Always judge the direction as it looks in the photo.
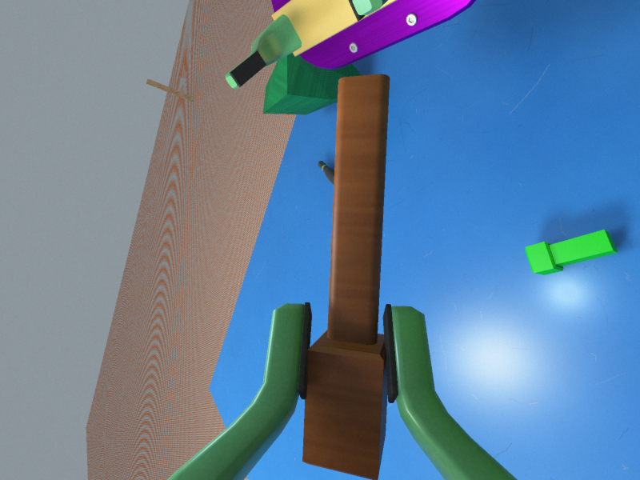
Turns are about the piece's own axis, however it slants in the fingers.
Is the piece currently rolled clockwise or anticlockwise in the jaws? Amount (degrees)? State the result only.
anticlockwise, 12°
